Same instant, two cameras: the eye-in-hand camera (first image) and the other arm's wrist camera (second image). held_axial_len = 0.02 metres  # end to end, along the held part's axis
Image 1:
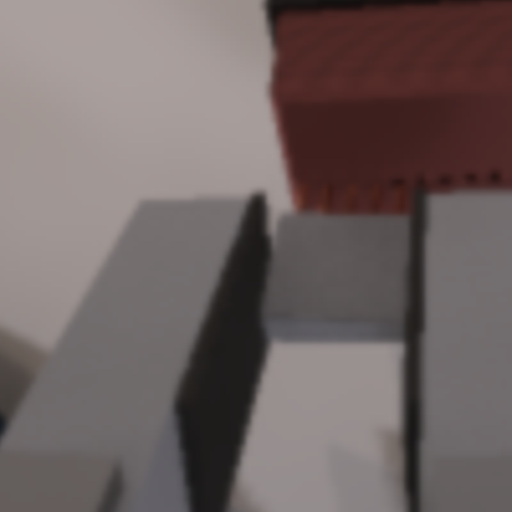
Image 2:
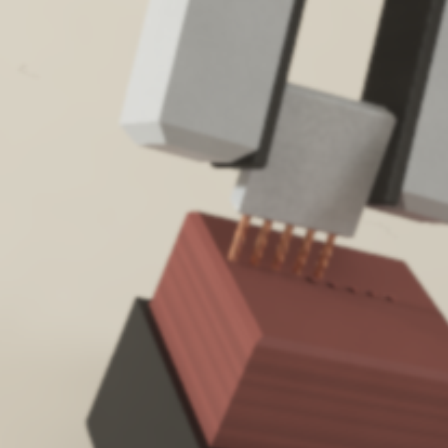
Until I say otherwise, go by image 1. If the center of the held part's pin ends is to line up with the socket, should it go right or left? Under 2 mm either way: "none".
right
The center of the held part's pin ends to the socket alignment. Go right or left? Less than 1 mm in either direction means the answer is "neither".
right
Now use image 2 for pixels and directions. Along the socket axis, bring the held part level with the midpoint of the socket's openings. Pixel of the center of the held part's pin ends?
(274, 271)
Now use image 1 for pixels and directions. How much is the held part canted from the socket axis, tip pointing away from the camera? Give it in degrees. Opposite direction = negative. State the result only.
4.9
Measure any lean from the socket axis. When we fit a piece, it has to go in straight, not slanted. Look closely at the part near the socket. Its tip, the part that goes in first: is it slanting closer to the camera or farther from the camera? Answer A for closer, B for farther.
B
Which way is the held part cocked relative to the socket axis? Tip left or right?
right
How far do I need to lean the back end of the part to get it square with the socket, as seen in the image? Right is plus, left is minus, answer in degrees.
2.6°
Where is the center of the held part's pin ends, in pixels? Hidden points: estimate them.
(352, 187)
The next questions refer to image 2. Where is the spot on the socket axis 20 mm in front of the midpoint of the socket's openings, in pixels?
(421, 135)
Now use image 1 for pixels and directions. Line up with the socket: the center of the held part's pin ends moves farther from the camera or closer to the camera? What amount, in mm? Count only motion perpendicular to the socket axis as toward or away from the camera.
closer, 0.8 mm
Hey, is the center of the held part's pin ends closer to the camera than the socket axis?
no
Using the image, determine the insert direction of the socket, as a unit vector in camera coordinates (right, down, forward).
[-0.03, -0.61, 0.79]
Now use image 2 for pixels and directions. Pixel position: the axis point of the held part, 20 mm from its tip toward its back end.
(333, 100)
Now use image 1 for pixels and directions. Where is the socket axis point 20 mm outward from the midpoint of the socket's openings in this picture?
(450, 333)
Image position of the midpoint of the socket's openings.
(446, 180)
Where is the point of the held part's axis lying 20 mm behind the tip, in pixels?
(336, 329)
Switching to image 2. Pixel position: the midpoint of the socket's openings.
(351, 289)
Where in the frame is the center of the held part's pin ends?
(275, 268)
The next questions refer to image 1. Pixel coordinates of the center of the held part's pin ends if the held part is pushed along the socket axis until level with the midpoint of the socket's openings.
(353, 185)
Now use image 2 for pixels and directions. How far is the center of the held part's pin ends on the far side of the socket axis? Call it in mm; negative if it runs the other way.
-4.3
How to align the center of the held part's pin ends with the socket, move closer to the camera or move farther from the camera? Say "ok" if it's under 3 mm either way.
farther
